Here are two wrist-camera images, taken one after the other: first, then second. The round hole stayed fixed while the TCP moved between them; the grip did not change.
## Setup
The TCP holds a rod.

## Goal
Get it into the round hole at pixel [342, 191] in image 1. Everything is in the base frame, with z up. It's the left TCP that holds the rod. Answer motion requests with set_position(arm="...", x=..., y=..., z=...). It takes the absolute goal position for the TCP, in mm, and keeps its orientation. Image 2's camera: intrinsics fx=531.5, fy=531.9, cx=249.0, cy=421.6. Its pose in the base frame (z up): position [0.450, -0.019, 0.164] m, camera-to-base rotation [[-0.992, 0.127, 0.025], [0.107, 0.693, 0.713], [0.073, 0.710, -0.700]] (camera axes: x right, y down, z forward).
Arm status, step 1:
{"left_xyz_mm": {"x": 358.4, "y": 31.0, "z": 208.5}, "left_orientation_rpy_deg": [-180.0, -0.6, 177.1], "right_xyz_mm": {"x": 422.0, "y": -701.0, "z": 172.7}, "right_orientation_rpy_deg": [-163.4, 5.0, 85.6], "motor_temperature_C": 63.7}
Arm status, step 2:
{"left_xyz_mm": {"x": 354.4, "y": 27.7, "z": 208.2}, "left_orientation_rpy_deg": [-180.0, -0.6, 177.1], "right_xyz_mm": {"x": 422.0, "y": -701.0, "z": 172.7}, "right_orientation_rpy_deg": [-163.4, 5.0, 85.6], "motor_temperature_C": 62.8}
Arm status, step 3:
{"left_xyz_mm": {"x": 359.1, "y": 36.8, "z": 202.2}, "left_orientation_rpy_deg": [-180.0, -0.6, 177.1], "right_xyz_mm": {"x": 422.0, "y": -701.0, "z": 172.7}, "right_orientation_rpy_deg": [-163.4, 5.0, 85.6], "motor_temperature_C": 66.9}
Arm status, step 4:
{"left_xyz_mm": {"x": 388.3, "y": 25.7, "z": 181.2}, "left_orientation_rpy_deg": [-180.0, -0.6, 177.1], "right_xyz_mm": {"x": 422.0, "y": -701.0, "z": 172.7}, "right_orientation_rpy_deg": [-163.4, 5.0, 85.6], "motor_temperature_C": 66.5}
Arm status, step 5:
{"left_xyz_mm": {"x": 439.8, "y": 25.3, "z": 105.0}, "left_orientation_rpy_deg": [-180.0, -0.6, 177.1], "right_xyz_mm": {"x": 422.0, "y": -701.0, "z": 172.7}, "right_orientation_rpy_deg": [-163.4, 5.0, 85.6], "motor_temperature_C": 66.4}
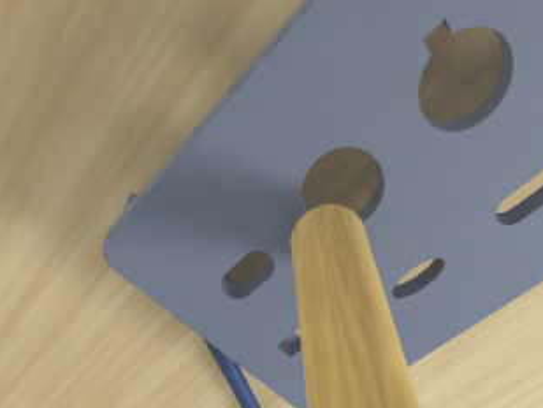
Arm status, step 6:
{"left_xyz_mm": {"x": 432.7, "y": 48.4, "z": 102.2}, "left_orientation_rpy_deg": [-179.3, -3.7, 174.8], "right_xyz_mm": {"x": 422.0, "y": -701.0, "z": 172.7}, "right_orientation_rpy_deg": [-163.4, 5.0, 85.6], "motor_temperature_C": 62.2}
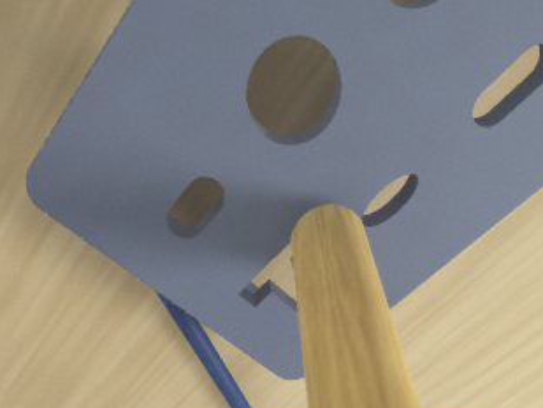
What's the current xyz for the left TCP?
{"x": 432.7, "y": 48.4, "z": 102.2}
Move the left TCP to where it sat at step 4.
set_position(arm="left", x=388.3, y=25.7, z=181.2)
